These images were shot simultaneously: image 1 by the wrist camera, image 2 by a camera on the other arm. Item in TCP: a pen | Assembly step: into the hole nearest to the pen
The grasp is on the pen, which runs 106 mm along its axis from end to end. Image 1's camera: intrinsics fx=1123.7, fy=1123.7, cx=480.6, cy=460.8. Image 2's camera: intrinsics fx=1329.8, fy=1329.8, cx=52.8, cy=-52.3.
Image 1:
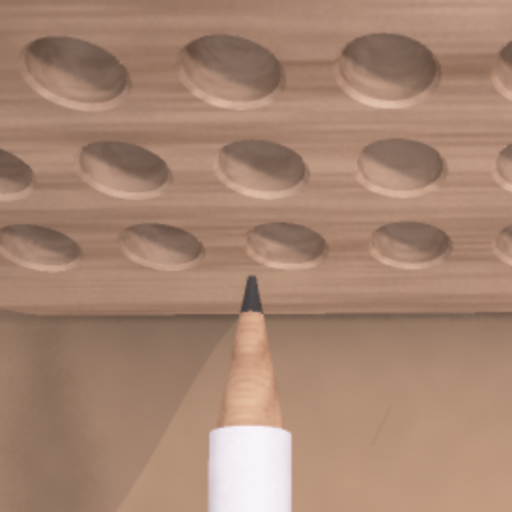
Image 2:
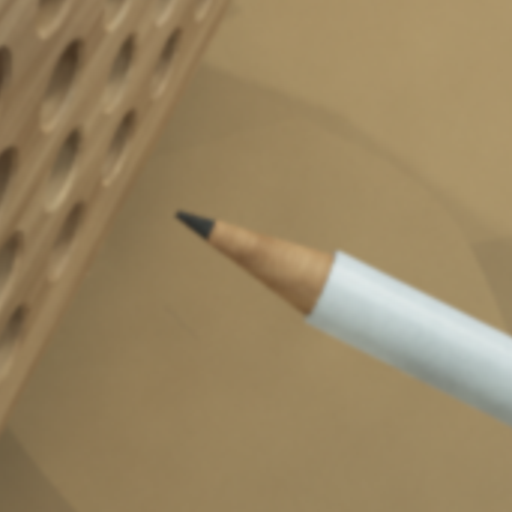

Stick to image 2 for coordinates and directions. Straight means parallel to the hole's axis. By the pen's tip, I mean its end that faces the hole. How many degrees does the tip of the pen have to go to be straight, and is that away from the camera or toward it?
11°, away from the camera
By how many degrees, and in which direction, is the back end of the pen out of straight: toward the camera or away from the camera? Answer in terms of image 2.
11°, away from the camera
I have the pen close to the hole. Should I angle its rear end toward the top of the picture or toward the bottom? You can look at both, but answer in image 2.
Top
